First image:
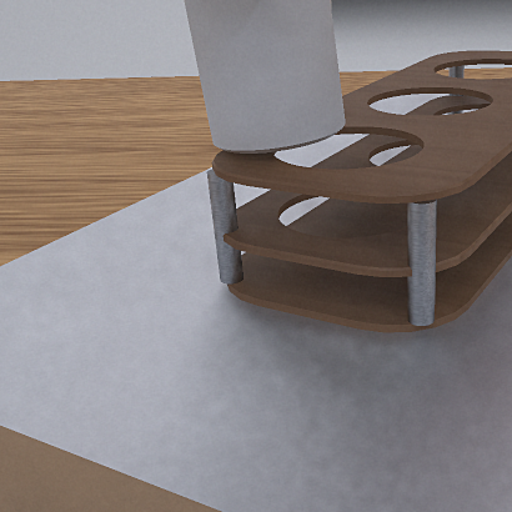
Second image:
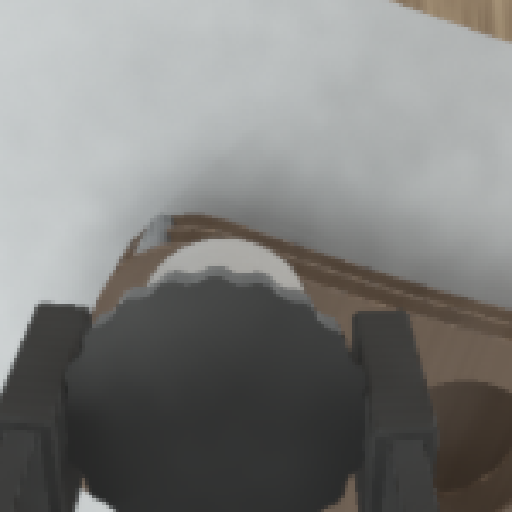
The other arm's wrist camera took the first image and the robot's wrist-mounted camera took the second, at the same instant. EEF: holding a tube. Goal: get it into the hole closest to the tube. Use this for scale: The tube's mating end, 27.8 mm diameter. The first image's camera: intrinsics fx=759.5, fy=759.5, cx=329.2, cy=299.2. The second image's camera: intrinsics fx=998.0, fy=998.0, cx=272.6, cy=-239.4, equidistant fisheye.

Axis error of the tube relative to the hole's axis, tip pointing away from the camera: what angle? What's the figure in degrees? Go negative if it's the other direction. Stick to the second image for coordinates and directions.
5
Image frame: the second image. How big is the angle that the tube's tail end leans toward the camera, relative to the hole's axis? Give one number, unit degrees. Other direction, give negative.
5
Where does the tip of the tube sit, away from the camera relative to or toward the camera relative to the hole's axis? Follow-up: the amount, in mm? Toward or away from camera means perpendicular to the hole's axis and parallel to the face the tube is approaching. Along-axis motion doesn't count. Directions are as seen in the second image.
Toward, 14.4 mm
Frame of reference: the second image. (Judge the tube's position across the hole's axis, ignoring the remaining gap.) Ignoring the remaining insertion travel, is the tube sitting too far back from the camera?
No.
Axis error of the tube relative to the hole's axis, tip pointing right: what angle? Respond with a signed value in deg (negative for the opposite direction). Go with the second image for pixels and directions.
0
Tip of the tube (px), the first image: [279, 136]
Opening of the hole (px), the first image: [348, 146]
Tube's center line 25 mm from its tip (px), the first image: [259, 9]
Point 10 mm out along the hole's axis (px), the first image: [346, 96]
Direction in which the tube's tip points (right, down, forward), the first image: [0.13, 0.89, 0.43]
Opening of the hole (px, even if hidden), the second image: [220, 389]
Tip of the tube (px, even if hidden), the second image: [224, 316]
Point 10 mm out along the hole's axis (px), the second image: [218, 411]
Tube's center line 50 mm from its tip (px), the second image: [216, 403]
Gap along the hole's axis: 1.8 mm
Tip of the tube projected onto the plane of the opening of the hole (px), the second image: [225, 313]
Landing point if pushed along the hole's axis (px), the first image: [280, 145]
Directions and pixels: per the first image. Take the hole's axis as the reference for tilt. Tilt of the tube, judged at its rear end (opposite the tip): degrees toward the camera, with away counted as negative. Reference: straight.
-2°
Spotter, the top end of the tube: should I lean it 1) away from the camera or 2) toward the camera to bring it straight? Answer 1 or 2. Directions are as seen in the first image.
2
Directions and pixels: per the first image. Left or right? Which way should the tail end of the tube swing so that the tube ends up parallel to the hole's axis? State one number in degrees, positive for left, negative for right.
-5
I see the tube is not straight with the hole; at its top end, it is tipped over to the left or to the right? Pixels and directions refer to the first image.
It is tipped to the left.
